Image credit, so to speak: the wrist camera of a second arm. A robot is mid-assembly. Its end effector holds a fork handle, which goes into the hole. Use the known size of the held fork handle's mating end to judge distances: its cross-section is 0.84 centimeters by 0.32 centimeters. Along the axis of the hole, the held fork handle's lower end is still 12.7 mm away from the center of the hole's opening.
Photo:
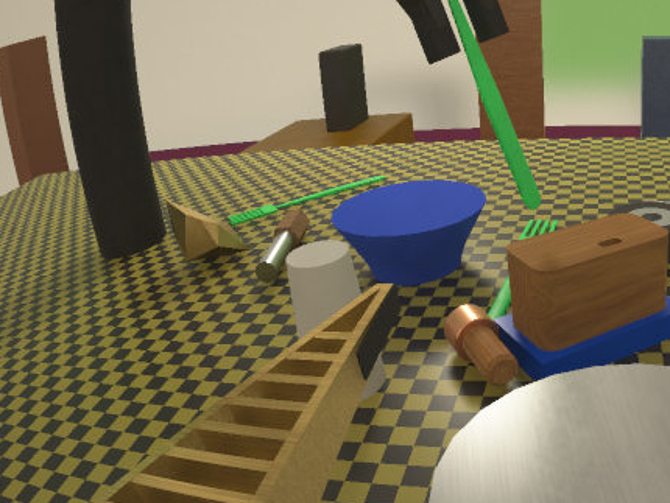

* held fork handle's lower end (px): (535, 207)
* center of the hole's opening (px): (609, 242)
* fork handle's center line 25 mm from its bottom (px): (513, 153)
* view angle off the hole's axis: 66°
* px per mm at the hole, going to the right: 2.4
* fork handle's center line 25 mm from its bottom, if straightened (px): (532, 150)
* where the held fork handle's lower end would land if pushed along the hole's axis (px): (537, 235)

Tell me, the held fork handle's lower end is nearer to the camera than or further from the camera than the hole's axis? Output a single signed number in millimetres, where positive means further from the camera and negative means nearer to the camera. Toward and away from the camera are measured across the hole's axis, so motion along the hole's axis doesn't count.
10.3

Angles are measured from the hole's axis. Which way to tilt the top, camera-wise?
Toward the camera.

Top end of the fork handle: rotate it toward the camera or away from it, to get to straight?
Toward

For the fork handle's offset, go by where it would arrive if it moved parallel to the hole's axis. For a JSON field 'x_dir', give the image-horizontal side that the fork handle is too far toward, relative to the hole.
left

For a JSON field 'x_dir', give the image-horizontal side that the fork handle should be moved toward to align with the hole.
right

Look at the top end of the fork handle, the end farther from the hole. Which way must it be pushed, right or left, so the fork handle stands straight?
Right

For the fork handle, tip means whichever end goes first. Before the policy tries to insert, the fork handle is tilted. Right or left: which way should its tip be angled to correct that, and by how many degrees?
Left, 19 degrees

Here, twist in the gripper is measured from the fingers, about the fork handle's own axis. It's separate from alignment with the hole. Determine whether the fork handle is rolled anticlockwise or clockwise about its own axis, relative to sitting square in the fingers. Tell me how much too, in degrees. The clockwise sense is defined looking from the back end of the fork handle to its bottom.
Hard to tell from this view: probably between 27° clockwise and 10° anticlockwise. I'd look again from closer, or from another side.

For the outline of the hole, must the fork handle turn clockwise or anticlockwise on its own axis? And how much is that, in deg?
Unclear from this view: probably between 20° clockwise and 17° anticlockwise. I'd look again from closer, or from another side.
